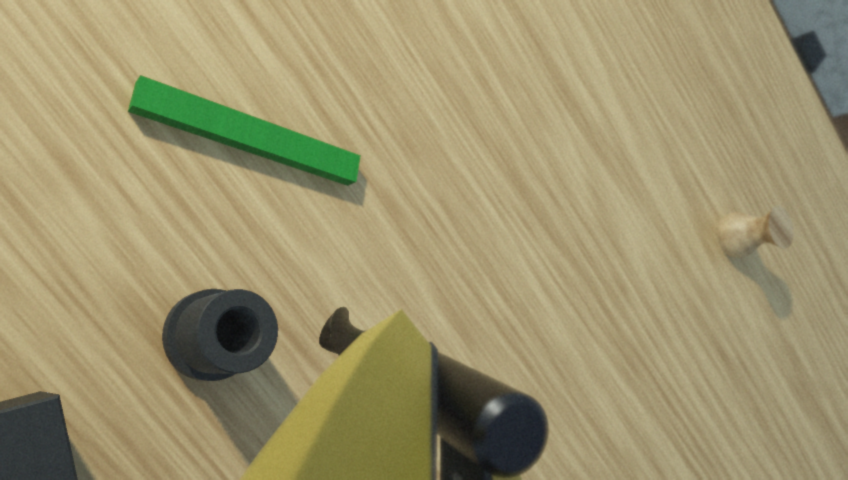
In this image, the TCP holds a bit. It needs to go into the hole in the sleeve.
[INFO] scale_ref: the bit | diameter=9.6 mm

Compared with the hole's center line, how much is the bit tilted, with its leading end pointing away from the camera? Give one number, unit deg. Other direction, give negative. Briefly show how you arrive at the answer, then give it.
Leading end at (334, 327)
50 mm back along its center line: (426, 383)
If it were straight, that would be at (483, 309)
The difference has a component of 58.0 px nearer to the camera
At about 5.51 px/mm, that's 58.0 / 5.51 = 10.5 mm
Its back end leans asin(10.5 / 50) = 12° that way, so its leading end points further from the camera
=> +12

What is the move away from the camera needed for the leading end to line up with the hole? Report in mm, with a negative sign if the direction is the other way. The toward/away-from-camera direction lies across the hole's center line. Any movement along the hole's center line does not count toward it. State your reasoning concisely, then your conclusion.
Leading end at (334, 327), hole at (239, 330)
Gap along the axis ≈ 41.3 mm
Pushed straight in, it lands at (261, 336)
Its miss has a component of 21.1 px further from the camera
Scale that way ≈ 3.83 px/mm
Offset = 21.1 / 3.83 = 5.5 mm
=> -5.5

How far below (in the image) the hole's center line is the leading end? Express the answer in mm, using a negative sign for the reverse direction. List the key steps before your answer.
Leading end at (334, 327), hole at (239, 330)
Gap along the axis ≈ 41.3 mm
Pushed straight in, it lands at (261, 336)
Its miss has a component of 8.0 px toward the bottom of the picture
Scale that way ≈ 3.98 px/mm
Offset = 8.0 / 3.98 = 2.0 mm
=> +2.0

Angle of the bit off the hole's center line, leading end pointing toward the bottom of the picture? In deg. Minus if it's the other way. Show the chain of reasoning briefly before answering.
Leading end at (334, 327)
50 mm back along its center line: (426, 383)
If it were straight, that would be at (483, 309)
The difference has a component of 64.4 px toward the bottom of the picture
At about 6.88 px/mm, that's 64.4 / 6.88 = 9.4 mm
Its back end leans asin(9.4 / 50) = 11° that way, so its leading end points toward the top of the picture
=> -11
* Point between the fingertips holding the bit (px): (439, 385)
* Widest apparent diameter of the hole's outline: 45 px
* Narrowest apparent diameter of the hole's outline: 43 px
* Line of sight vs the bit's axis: 18°
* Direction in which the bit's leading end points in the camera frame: [-0.38, -0.05, 0.92]
